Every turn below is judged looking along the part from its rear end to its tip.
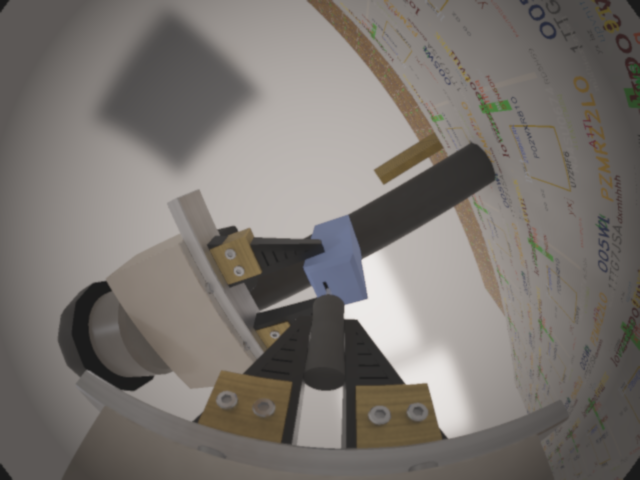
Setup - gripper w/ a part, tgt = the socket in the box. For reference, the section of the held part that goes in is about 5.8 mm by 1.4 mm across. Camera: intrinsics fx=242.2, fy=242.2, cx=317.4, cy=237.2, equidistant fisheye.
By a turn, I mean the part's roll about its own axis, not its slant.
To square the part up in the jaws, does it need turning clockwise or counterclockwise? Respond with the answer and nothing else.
clockwise
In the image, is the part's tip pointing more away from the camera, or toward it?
away
